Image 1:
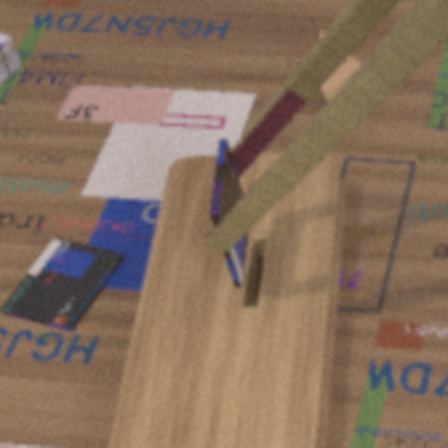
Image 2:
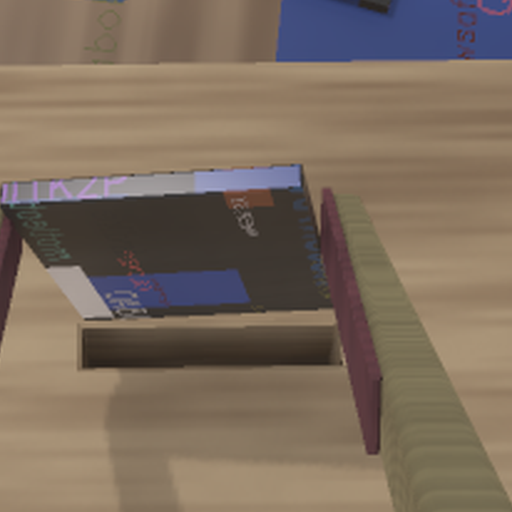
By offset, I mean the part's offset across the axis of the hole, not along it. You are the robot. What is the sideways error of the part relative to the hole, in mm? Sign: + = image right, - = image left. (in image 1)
-1.8 mm
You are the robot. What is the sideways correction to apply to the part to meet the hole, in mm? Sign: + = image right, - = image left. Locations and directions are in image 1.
+1.8 mm
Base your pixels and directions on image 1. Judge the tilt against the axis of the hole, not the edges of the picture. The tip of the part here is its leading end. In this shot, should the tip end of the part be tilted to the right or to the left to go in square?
It should be tilted to the left.
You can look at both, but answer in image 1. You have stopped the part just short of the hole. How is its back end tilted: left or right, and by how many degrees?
Left, 3°
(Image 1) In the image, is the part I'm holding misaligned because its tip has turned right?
Yes
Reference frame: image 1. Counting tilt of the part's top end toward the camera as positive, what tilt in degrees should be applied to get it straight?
-9°
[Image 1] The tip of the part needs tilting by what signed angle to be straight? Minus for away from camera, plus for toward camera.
+9°
